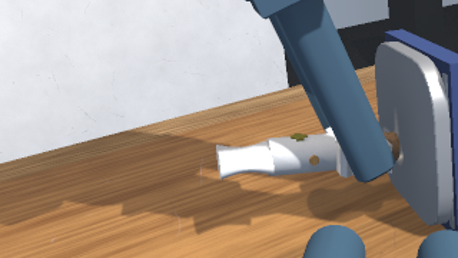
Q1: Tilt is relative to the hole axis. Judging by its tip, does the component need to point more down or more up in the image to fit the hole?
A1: up
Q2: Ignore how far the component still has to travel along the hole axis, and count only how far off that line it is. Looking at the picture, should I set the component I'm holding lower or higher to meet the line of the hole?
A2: lower
